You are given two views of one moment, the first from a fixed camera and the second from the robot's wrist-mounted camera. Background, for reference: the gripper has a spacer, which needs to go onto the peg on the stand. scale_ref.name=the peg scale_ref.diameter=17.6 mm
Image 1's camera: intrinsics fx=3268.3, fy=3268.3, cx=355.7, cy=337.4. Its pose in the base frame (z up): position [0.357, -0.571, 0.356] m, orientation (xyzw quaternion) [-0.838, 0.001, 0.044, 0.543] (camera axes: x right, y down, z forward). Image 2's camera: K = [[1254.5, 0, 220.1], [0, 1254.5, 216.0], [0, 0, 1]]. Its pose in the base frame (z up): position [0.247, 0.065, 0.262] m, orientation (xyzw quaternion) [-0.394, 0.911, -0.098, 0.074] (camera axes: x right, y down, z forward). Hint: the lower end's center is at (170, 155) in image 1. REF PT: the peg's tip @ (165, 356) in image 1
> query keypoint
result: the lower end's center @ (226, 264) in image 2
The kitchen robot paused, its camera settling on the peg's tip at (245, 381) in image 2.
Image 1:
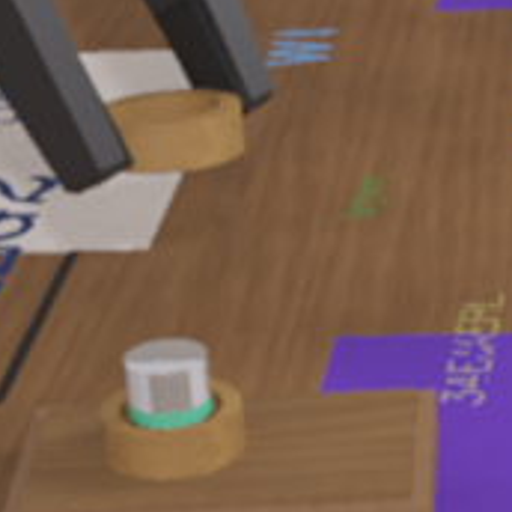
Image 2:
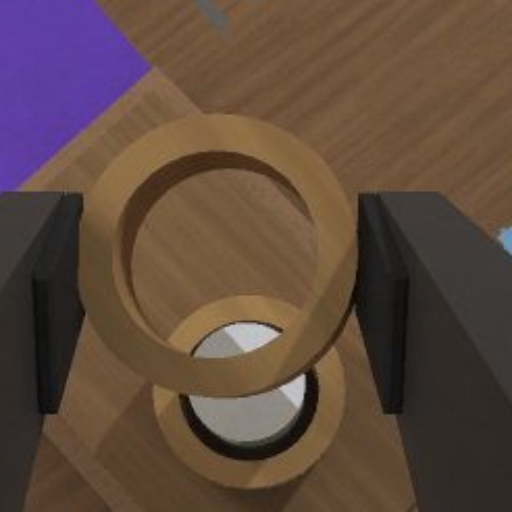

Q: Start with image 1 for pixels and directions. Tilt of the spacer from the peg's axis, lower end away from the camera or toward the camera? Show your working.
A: Lower end at (170, 155)
10 mm back along its center line: (166, 107)
If it were straight, that would be at (165, 109)
The difference has a component of 1.9 px away from the camera
At about 1.66 px/mm, that's 1.9 / 1.66 = 1.1 mm
Its rear end leans asin(1.1 / 10) = 6° that way, so its lower end points toward the camera
Final answer: Toward

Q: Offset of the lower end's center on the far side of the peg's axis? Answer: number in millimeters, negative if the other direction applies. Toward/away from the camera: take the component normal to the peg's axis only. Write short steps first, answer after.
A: Lower end at (170, 155), peg at (165, 356)
Gap along the axis ≈ 47.2 mm
Pushed straight on, it lands at (192, 365)
Its miss has a component of 11.8 px toward the camera
Scale that way ≈ 1.93 px/mm
Offset = 11.8 / 1.93 = 6.1 mm
Final answer: -6.1
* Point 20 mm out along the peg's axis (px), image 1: (155, 269)
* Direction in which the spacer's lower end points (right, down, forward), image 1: [0.07, 0.95, 0.30]
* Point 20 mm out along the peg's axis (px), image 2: (240, 365)
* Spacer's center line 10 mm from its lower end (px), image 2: (214, 253)
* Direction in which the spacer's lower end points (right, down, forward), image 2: [0.14, 0.16, 0.98]
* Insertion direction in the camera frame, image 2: [0.06, 0.24, 0.97]
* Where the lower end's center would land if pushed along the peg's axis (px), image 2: (243, 327)

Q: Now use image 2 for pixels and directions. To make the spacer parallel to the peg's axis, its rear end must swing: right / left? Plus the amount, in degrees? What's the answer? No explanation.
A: 5° right

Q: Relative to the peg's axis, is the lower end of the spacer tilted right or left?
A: Right

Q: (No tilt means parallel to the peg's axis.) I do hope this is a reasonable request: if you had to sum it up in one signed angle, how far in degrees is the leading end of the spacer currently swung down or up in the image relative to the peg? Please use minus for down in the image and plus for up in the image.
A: +5°

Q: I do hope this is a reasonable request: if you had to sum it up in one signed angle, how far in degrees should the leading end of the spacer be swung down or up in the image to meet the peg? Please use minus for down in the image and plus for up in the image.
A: -5°
